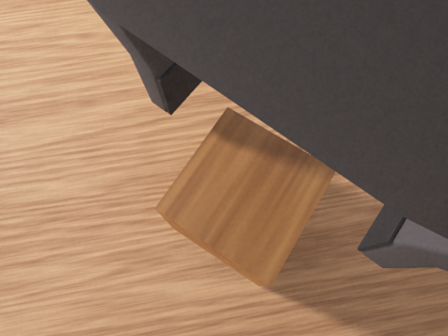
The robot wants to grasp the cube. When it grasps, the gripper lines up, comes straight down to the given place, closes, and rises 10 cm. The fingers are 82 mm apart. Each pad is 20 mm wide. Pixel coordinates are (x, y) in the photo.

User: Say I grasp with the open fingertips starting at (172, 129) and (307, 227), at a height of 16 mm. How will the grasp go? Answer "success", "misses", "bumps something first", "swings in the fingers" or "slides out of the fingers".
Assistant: success
